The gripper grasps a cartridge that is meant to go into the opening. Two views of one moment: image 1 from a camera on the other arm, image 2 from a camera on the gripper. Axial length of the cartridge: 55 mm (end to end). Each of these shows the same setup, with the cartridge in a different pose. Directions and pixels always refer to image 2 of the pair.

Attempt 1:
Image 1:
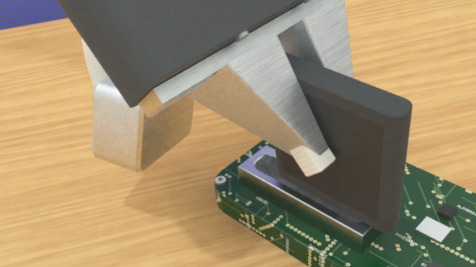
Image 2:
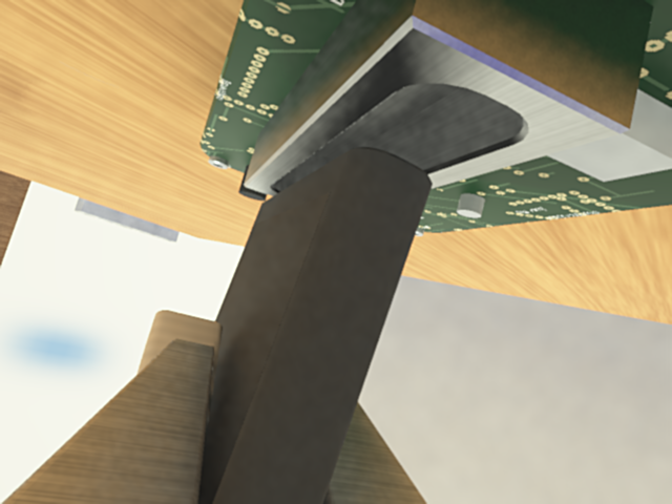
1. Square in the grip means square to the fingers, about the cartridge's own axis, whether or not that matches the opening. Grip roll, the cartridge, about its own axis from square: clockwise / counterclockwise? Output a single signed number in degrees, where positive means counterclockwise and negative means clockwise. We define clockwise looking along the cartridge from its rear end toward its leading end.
0
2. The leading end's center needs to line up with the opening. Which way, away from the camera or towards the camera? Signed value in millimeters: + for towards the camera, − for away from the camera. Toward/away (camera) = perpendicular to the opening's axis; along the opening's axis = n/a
11
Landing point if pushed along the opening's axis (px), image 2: (324, 187)

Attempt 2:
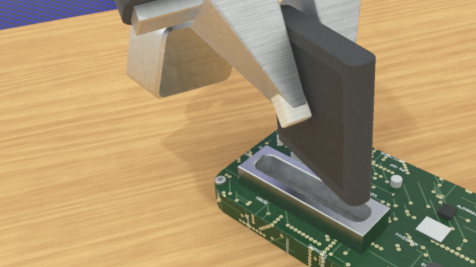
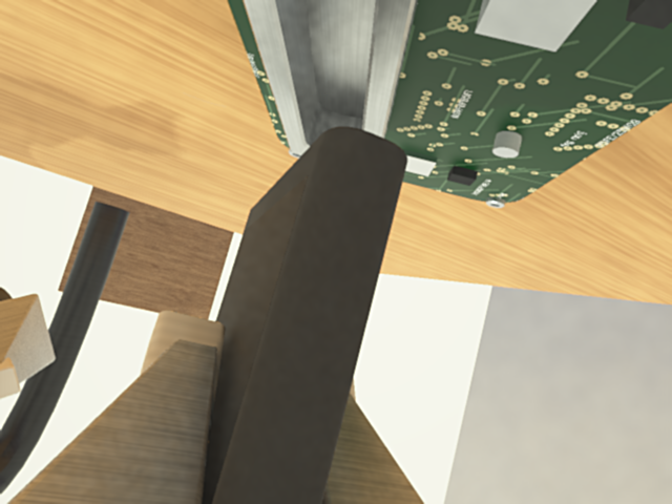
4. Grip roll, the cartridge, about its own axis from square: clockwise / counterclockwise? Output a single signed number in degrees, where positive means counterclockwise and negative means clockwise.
1
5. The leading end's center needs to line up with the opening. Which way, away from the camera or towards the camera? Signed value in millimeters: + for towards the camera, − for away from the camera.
5
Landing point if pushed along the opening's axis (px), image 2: (329, 110)

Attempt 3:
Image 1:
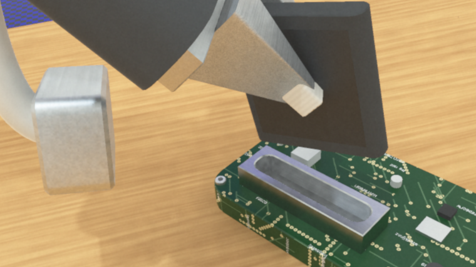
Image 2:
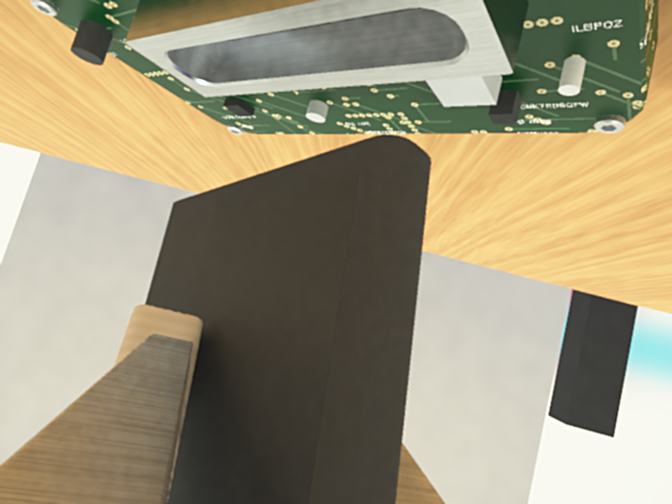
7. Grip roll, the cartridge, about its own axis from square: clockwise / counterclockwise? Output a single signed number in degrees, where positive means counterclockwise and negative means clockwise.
-25
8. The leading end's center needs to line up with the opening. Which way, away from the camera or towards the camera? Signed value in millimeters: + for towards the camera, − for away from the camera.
4
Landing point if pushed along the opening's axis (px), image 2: (309, 76)

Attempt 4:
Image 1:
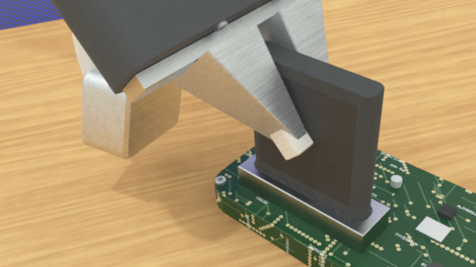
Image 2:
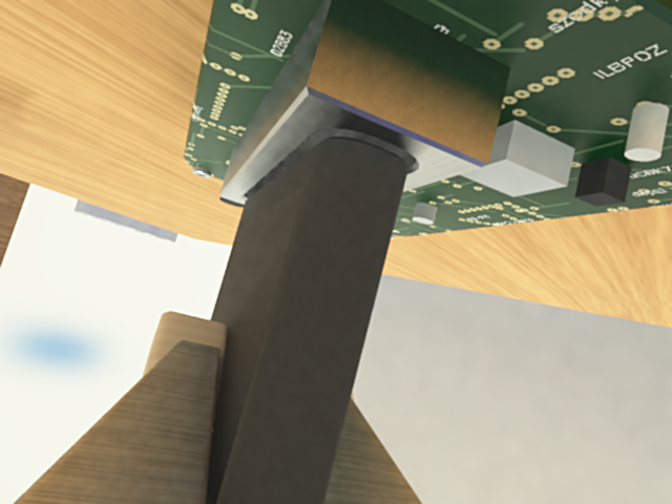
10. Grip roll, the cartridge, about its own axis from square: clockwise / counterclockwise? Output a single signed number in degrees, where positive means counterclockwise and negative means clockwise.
0
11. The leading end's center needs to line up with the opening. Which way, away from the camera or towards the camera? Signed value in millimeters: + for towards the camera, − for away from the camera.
0
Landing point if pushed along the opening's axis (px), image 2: (303, 187)
